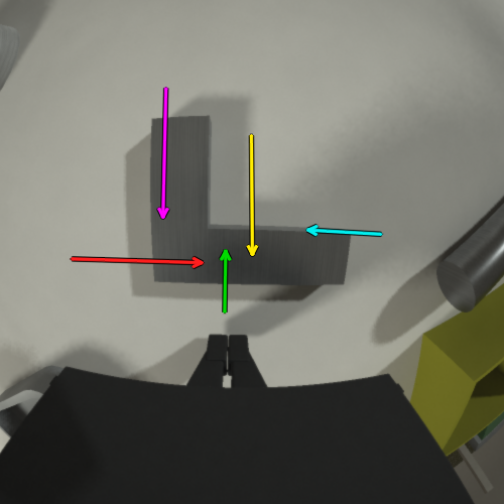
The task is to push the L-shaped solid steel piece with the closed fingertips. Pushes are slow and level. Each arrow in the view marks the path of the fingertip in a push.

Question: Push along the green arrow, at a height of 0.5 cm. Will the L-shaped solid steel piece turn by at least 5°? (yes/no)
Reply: no
